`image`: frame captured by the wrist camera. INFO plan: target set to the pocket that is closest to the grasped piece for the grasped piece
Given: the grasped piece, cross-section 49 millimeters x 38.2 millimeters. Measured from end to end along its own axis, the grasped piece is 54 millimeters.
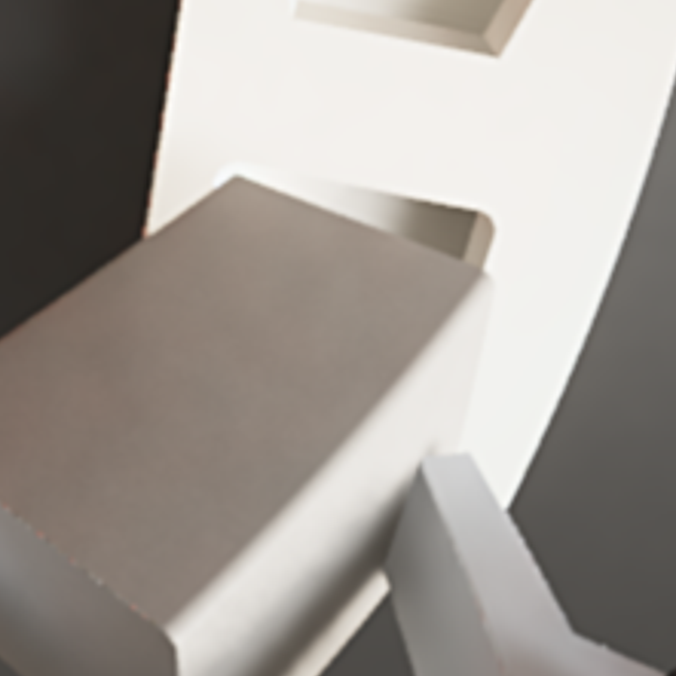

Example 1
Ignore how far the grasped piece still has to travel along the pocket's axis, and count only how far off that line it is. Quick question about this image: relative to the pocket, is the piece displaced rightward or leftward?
It's displaced rightward.
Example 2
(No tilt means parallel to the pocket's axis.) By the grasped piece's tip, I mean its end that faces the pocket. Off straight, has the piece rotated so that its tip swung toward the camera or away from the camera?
Toward the camera
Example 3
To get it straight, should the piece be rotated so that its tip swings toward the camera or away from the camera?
Away from the camera
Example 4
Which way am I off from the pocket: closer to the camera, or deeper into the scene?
Closer to the camera.
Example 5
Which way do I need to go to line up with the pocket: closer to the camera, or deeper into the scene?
Deeper into the scene.
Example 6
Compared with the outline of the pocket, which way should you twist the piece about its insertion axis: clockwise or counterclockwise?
Twist it clockwise.
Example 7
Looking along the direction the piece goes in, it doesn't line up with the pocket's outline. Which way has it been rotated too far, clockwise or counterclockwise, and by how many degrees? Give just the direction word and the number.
counterclockwise 7
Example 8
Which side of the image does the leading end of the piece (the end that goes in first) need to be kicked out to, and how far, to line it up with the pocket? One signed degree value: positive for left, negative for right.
32°
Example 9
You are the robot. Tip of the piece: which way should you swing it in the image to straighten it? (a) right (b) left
b
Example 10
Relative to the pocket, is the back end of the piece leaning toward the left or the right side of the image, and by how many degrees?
Toward the left side, 32 degrees
